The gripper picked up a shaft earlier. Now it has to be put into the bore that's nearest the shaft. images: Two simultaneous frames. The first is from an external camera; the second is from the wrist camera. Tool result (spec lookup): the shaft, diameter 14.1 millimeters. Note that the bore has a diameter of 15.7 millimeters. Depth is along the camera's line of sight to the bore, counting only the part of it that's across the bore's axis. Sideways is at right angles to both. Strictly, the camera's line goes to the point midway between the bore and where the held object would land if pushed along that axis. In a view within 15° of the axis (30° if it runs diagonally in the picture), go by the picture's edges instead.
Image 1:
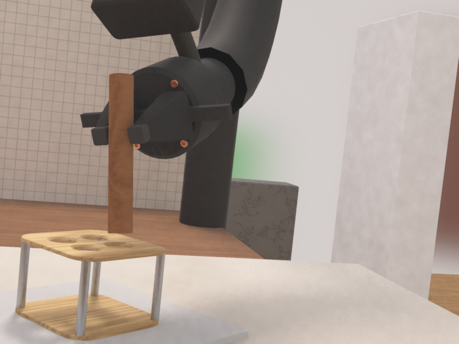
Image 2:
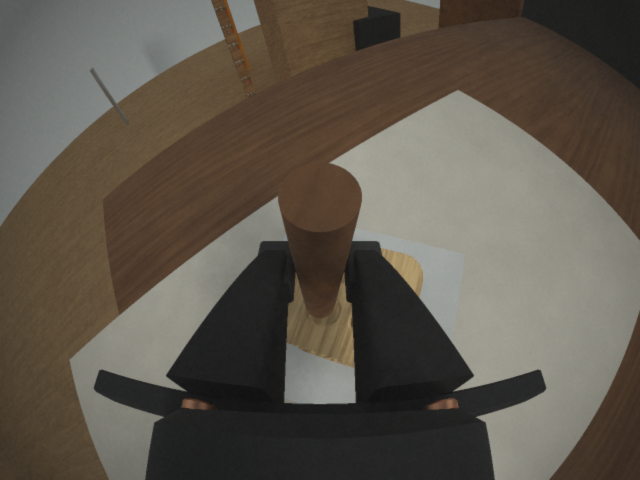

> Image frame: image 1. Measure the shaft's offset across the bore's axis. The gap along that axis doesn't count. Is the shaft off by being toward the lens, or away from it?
Toward the lens, 1 mm.

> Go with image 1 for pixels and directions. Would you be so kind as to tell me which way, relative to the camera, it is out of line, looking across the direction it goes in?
Toward the camera

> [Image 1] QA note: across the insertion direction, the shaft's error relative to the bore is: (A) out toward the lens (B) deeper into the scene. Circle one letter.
A

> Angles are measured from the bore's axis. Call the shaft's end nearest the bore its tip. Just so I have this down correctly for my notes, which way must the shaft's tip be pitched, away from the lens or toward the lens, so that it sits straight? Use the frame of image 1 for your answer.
Away

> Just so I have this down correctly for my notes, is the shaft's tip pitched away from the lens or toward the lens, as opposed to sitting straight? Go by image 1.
Toward

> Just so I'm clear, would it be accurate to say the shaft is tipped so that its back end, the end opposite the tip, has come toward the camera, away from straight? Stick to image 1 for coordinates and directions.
No

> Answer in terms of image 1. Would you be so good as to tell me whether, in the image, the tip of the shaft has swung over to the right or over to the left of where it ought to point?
It has swung 5° over to the right.

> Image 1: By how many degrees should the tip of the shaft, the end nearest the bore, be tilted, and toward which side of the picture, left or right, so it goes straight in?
5° to the left

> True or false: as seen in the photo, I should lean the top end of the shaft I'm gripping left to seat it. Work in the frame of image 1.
False
